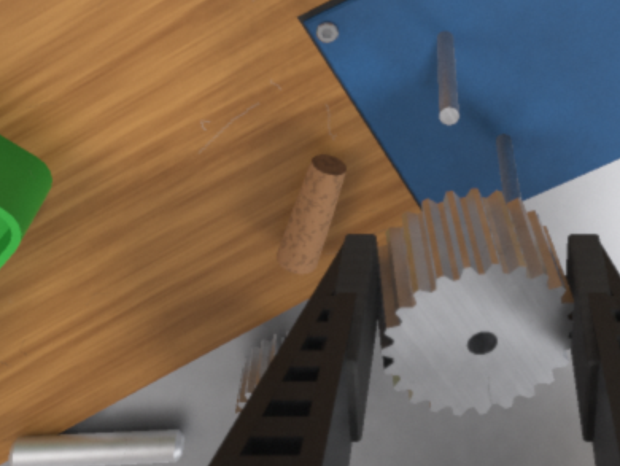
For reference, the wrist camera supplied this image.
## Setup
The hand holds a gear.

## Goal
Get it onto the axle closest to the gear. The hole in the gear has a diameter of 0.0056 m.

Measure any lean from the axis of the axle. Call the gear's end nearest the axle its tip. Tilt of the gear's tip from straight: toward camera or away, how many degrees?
Toward, 2°
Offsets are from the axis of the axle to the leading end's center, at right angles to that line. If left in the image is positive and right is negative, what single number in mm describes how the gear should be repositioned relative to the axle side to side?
+1 mm
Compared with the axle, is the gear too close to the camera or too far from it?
Too close
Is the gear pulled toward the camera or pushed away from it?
pulled
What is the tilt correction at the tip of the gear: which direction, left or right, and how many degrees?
Right, 7°
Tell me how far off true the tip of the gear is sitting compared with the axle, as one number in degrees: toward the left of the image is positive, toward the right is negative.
7°
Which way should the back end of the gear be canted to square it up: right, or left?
It should be canted left.
